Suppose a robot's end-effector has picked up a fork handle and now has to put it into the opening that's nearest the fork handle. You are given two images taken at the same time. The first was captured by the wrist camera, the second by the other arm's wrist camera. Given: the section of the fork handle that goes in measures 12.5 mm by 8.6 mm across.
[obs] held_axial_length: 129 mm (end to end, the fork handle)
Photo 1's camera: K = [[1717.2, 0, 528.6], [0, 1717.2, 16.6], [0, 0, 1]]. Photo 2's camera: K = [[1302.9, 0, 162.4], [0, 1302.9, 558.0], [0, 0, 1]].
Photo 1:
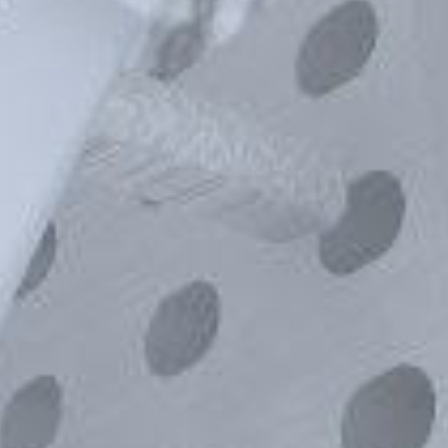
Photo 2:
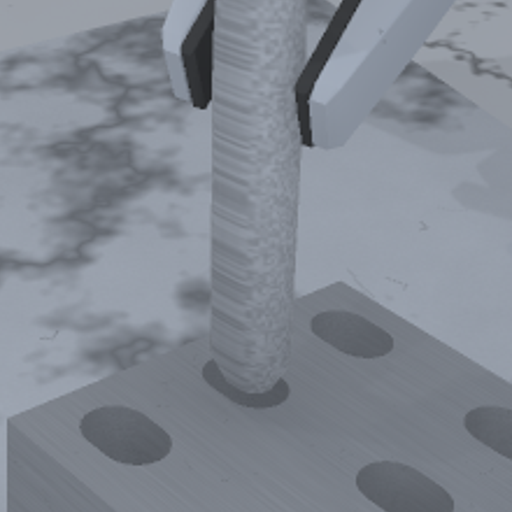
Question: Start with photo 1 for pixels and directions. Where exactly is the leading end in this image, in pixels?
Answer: (321, 208)
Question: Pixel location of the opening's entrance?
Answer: (359, 222)
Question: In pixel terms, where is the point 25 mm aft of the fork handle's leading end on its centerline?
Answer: (153, 140)
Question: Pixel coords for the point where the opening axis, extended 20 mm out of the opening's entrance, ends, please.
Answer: (213, 181)
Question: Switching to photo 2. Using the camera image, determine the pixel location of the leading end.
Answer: (249, 381)
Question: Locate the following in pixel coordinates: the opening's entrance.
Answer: (245, 381)
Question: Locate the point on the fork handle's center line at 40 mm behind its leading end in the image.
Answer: (257, 92)
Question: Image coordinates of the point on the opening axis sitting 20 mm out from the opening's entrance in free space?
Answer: (262, 257)
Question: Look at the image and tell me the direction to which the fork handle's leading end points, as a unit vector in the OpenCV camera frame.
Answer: [0.01, 0.80, 0.60]
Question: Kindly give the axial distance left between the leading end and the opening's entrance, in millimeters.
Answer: 2.6 mm
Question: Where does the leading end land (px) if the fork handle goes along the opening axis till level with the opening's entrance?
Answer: (247, 396)
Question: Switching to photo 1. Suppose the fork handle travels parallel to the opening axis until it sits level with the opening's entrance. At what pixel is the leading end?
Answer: (339, 213)
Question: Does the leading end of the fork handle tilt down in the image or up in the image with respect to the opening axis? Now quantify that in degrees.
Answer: Down, 4°
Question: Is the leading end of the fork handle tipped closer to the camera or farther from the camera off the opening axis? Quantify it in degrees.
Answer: Farther, 6°
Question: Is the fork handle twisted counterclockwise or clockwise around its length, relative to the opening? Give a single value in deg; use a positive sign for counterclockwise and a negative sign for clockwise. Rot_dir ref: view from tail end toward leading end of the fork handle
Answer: -4
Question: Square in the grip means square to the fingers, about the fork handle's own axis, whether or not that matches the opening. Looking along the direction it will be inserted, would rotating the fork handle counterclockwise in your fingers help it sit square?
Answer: Yes
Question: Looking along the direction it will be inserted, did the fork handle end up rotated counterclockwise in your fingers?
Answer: No
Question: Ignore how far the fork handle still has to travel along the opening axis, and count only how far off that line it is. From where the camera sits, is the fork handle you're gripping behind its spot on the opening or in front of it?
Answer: Behind
